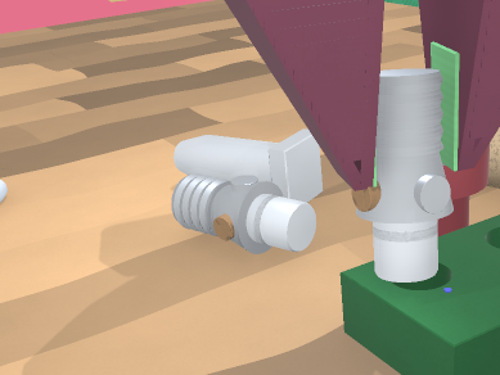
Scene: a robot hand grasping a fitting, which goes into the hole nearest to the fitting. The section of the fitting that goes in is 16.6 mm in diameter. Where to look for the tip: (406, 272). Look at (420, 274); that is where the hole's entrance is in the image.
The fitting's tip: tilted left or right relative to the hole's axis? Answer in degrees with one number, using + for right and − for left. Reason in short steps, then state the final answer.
Tip at (406, 272)
50 mm back along its center line: (400, 74)
If it were straight, that would be at (402, 80)
The difference has a component of 1.9 px left
At about 4.27 px/mm, that's 1.9 / 4.27 = 0.4 mm
Its rear end leans asin(0.4 / 50) = 0° that way
Final answer: 0

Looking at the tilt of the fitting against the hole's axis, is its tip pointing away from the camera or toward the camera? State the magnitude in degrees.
toward, 9°

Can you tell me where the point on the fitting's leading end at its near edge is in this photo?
(406, 282)

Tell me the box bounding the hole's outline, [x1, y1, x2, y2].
[388, 260, 452, 290]

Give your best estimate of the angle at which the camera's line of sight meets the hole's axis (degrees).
62°

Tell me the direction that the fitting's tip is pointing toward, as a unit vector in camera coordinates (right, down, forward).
[0.05, 0.93, 0.37]

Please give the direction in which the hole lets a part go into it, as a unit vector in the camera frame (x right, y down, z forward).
[0.05, 0.86, 0.50]

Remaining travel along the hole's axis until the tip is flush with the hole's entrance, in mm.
1.8 mm

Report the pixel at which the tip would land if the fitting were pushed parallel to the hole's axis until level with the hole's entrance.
(406, 278)
